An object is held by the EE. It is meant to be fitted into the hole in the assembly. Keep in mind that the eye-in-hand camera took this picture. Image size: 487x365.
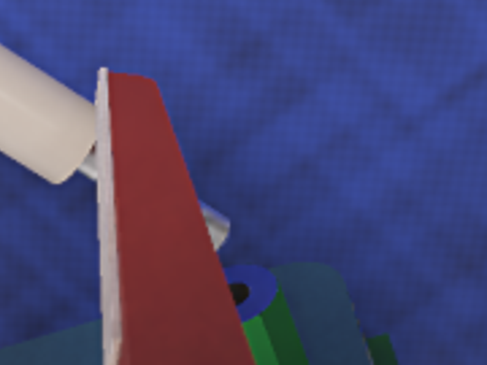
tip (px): [221, 237]
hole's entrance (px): [230, 295]
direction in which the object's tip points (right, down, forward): [0.81, 0.54, 0.23]
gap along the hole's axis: 8.6 mm
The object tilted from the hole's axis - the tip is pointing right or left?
right
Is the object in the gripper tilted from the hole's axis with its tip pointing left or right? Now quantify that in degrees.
right, 34 deg
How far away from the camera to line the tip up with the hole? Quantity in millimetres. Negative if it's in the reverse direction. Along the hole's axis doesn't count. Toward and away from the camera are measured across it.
+2.6
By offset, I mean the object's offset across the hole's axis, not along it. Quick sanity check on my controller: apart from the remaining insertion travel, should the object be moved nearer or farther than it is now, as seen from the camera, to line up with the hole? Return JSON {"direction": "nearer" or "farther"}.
{"direction": "farther"}
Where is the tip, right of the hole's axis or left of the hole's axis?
right
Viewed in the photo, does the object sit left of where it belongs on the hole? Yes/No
No
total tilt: 34 deg
